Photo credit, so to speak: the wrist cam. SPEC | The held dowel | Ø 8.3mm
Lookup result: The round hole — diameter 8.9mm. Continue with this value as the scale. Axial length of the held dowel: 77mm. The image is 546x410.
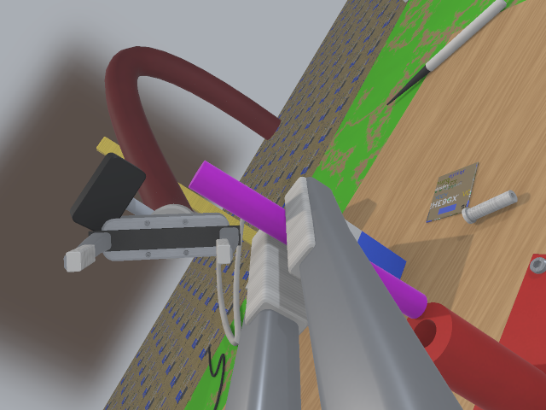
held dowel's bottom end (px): x=416, y=305
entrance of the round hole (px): x=423, y=333
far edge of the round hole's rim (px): x=415, y=327
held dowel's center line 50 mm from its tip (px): x=281, y=224
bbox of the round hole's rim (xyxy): [412, 319, 436, 348]
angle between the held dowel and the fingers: 90 degrees
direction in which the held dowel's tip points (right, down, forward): [0.83, 0.51, 0.24]
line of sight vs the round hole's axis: 51 degrees
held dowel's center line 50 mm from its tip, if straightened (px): x=285, y=220
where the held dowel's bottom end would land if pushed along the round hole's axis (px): x=419, y=307
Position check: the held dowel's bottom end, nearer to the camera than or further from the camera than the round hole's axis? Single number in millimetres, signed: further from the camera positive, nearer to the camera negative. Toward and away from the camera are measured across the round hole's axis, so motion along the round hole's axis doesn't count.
7.5
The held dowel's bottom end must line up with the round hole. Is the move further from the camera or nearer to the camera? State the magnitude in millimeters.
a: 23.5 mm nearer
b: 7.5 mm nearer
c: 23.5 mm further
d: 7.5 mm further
b
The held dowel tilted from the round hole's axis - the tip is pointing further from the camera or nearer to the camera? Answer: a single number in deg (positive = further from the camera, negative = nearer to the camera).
-1
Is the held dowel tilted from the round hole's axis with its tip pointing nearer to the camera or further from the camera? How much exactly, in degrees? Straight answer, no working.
nearer, 1 degree
